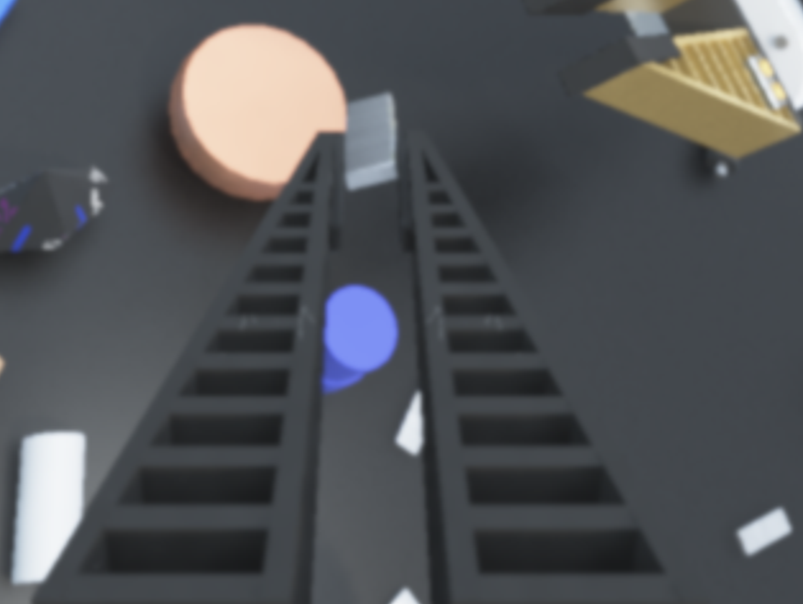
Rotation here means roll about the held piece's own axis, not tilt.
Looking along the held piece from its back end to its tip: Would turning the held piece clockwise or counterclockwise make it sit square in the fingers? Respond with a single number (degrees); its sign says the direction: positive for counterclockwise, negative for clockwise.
-15
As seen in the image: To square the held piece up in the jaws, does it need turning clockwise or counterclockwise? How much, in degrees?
15 deg clockwise
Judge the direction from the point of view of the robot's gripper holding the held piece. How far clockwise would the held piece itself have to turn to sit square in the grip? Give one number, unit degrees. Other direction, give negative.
15
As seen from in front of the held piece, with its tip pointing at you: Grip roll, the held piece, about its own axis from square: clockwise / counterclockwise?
Clockwise
